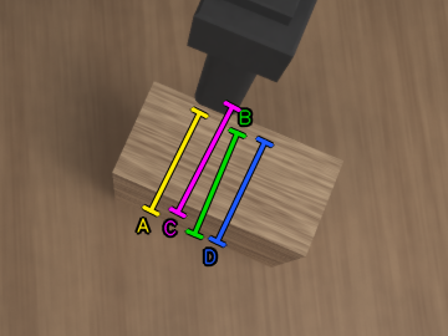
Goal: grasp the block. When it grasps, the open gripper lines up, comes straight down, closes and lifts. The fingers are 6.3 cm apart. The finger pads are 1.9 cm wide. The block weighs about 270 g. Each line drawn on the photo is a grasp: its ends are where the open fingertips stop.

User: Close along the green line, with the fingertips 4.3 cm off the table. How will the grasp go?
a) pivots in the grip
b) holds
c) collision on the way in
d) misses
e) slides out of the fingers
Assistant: b
